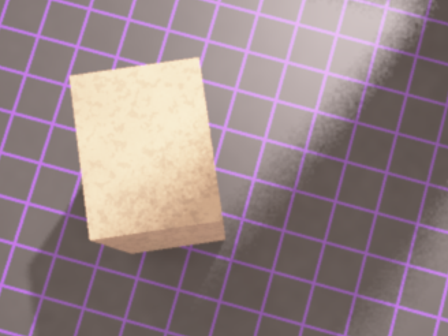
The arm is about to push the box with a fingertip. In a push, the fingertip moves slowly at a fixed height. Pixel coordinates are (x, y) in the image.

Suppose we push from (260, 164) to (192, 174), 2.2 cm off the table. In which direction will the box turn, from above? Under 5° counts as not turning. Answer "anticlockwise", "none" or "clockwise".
none

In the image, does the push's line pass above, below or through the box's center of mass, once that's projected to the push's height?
Through it
